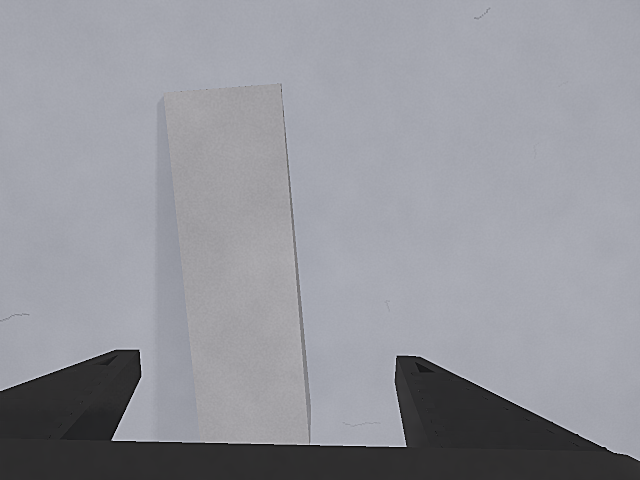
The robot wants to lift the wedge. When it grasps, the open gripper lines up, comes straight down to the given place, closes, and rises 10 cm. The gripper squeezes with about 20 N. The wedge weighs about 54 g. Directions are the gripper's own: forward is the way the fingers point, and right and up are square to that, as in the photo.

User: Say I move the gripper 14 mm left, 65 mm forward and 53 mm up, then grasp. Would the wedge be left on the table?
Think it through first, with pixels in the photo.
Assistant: Open fingertips: (149, 98) and (332, 103)
Their height above the table: 7 mm
Way in: clear.
Between the pads: nothing. They close 3 mm short of it.
Answer: Yes
